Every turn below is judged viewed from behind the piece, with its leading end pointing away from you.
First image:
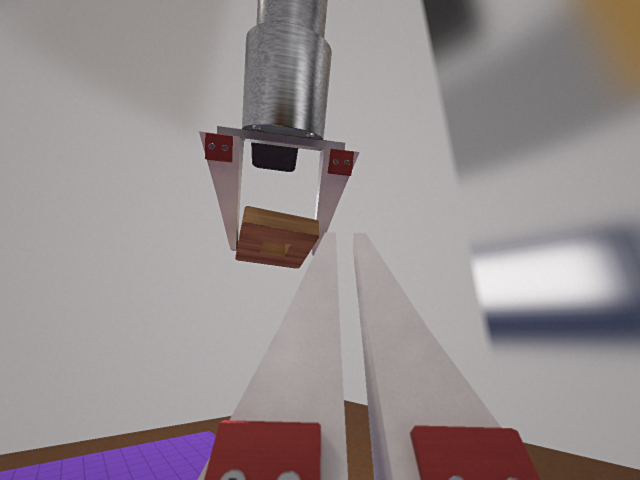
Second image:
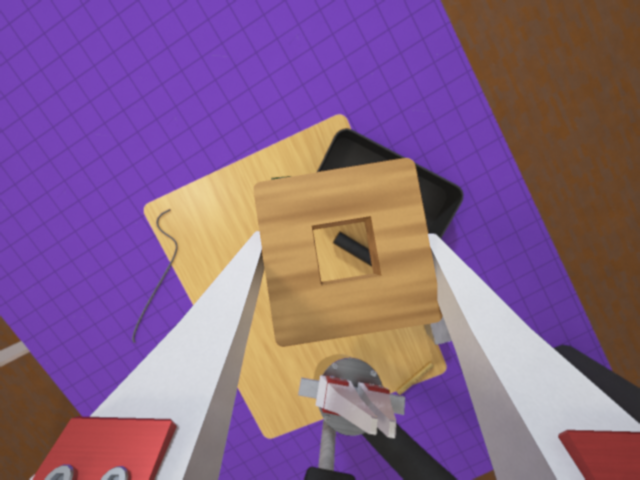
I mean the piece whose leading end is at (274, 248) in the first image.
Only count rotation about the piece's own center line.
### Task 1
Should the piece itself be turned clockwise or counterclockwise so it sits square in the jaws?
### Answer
Clockwise

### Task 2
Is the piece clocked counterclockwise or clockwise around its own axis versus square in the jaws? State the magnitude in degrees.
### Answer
10° counterclockwise
